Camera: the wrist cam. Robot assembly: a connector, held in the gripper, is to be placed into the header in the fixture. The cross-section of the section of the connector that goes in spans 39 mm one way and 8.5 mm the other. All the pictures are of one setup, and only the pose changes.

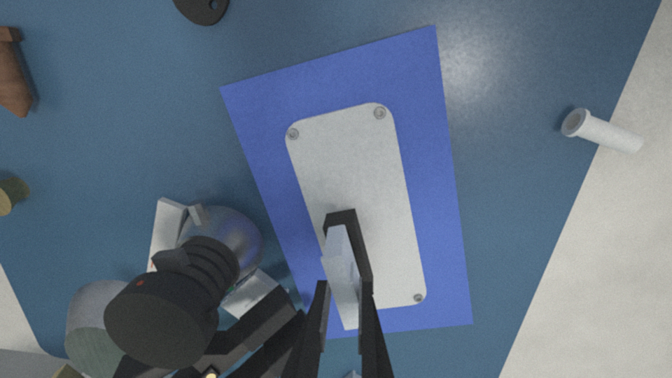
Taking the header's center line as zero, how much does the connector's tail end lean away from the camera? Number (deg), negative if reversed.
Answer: 0

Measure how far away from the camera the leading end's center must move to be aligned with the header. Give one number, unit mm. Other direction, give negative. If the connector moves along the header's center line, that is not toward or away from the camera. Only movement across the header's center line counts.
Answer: 6.2

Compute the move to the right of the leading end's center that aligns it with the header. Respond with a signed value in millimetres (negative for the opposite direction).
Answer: 1.8
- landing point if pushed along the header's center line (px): [346, 252]

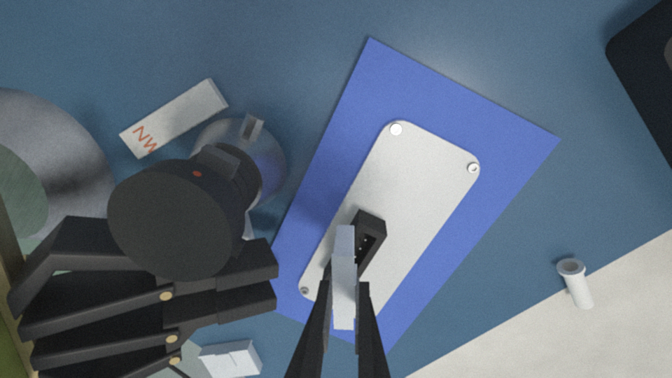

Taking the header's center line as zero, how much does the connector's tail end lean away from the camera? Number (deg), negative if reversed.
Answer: 0

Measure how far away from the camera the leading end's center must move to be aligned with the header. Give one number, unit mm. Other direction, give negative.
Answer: 6.7

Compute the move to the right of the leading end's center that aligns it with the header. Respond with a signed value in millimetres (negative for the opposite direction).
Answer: 3.5
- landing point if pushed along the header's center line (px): [346, 251]

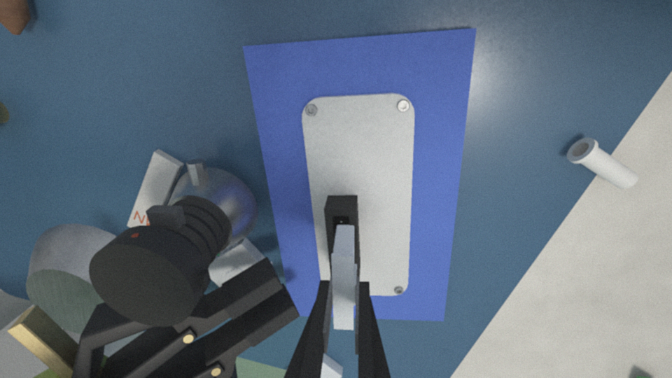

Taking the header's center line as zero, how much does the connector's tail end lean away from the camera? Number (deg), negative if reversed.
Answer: -3

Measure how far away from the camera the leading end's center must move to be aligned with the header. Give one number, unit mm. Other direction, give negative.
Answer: 0.4

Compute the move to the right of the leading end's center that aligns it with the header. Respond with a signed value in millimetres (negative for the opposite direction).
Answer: -2.5
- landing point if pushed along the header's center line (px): [347, 247]

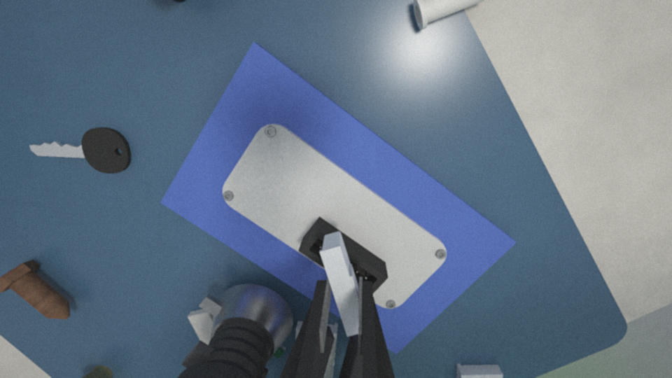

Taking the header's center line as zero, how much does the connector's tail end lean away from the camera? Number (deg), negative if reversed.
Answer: -10

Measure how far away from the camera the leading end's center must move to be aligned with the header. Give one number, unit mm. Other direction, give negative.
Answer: 0.0

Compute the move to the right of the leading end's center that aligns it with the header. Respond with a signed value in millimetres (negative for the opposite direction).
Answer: 0.1
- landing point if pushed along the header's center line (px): [343, 264]
